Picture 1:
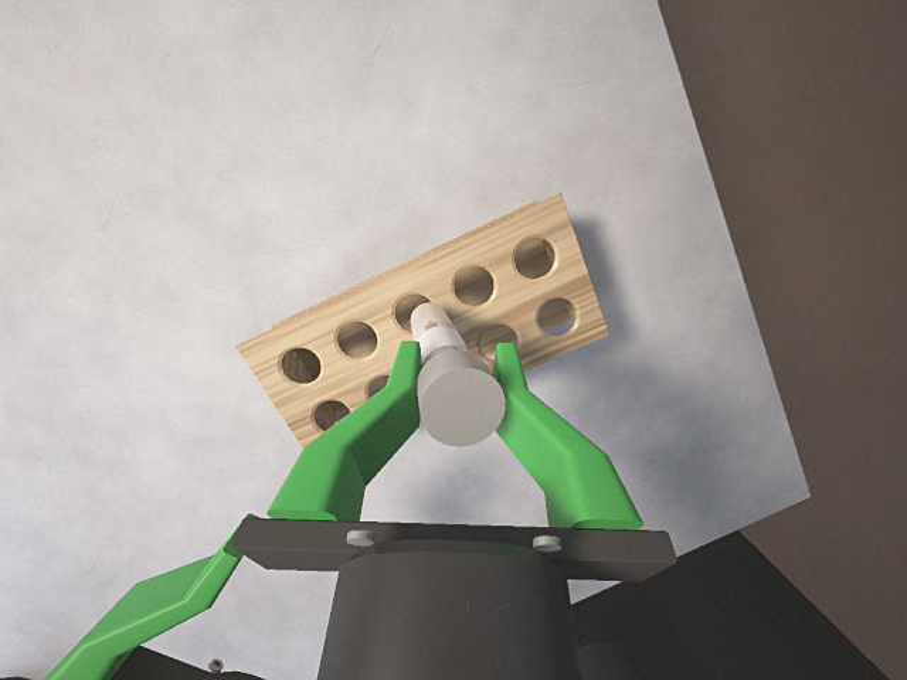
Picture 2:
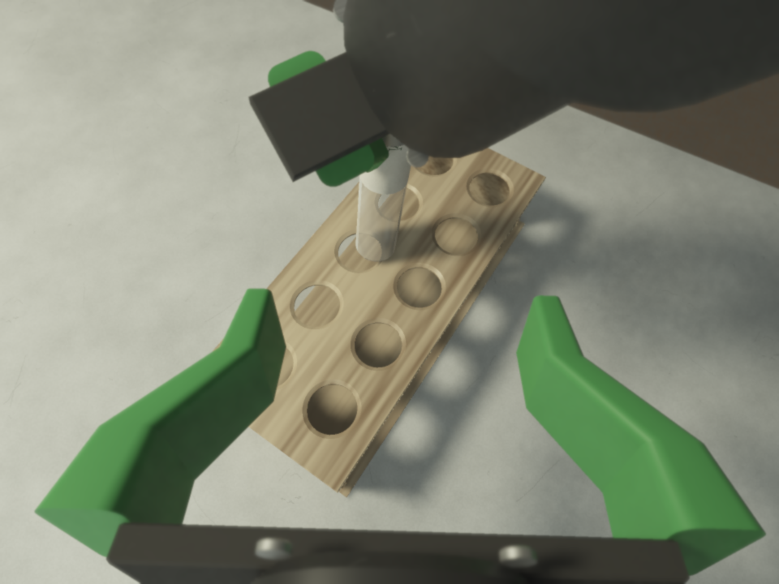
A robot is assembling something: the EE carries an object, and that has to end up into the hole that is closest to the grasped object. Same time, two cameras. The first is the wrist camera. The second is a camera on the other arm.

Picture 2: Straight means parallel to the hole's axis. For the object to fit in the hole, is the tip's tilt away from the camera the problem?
No
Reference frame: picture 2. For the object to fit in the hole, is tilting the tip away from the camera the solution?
Yes
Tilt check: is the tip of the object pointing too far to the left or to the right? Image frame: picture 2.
left
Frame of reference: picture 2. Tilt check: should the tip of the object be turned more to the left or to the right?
right
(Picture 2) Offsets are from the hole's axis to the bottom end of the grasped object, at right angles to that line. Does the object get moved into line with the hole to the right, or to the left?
left
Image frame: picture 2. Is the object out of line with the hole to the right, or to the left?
right
